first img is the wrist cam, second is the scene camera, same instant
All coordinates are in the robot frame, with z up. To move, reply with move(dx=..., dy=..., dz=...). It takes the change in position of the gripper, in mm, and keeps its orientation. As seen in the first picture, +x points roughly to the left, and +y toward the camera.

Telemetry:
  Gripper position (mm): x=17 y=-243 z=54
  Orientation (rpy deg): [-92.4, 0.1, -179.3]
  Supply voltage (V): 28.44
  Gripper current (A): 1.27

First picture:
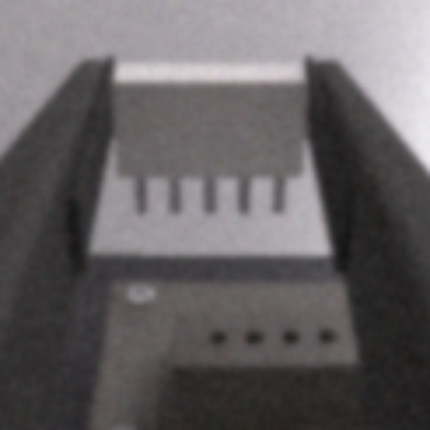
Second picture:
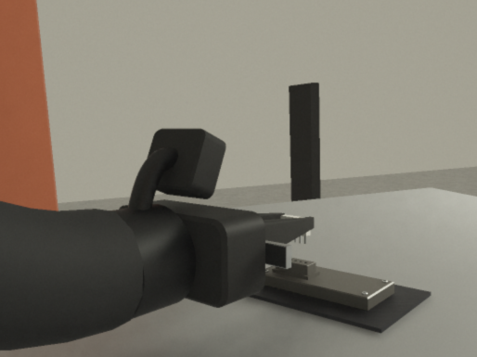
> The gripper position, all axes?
x=17 y=-243 z=54
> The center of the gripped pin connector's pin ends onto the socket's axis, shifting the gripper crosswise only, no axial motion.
move(dx=-11, dy=16, dz=0)
